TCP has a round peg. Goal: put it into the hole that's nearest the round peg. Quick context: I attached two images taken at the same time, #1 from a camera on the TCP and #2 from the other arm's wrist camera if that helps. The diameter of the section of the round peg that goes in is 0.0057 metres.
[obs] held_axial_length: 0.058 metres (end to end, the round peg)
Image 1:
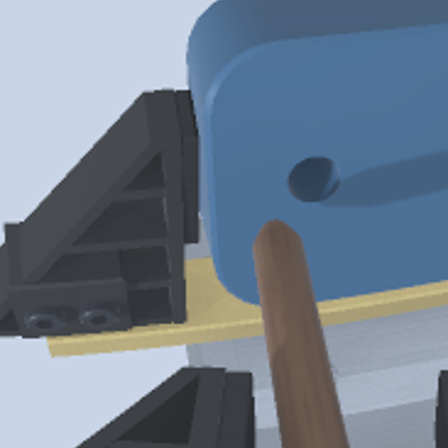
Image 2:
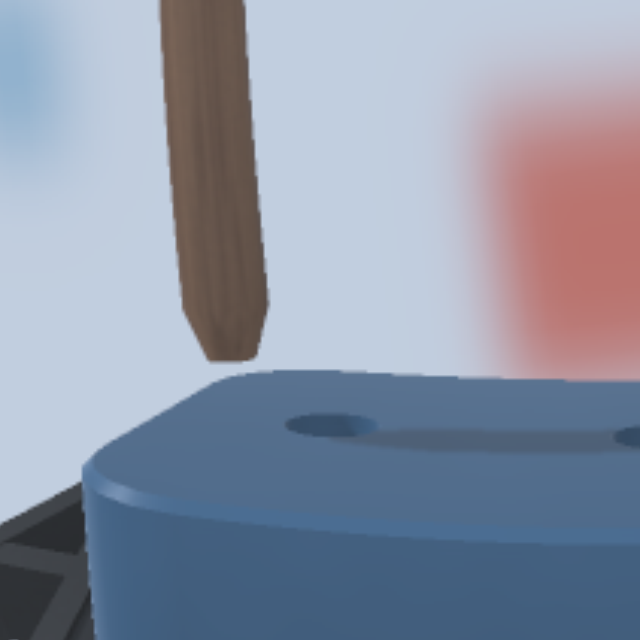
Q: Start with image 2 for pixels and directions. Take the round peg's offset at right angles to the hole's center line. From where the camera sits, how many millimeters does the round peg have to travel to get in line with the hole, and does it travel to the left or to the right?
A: 7 mm, to the right
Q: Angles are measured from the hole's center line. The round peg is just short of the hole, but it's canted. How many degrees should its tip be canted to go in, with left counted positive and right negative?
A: +5°
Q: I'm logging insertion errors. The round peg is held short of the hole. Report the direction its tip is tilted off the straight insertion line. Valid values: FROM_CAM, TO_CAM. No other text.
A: TO_CAM
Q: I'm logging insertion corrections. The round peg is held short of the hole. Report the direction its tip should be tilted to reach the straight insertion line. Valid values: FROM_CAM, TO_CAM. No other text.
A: FROM_CAM
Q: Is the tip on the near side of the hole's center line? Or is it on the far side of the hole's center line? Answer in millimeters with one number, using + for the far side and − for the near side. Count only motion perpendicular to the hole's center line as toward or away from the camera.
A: -2
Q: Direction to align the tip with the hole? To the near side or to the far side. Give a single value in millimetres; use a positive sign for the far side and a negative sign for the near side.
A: 2
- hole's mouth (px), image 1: [314, 179]
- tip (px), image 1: [275, 231]
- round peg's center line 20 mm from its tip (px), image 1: [295, 341]
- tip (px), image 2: [231, 358]
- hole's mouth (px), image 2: [332, 425]
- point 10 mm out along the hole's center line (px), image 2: [329, 279]
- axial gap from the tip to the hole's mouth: 5 mm
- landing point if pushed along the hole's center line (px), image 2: [234, 429]
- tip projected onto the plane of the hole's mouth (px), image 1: [266, 209]
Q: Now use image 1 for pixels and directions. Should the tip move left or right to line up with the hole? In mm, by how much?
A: 7 mm right
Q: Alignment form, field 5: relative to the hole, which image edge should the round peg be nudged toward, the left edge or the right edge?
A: Right edge
